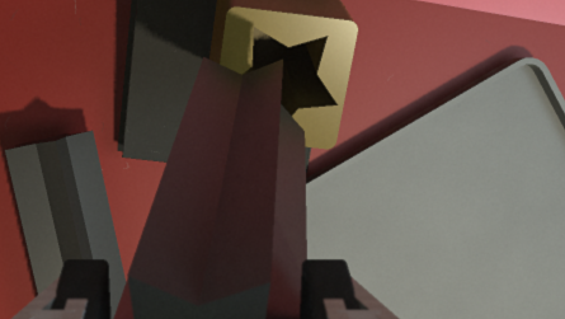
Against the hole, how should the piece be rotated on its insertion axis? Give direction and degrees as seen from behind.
Clockwise 7°
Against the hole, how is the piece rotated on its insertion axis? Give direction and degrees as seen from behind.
Anticlockwise 7°
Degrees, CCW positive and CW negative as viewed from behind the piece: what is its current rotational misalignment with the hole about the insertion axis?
7°
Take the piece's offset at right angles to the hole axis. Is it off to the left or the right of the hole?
left
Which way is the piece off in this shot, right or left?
It's off to the left.
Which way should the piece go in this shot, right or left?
It should go right.
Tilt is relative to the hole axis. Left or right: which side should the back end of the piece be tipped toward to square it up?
Right
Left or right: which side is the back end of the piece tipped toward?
Left
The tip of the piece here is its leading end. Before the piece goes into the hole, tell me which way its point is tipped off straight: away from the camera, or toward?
Away
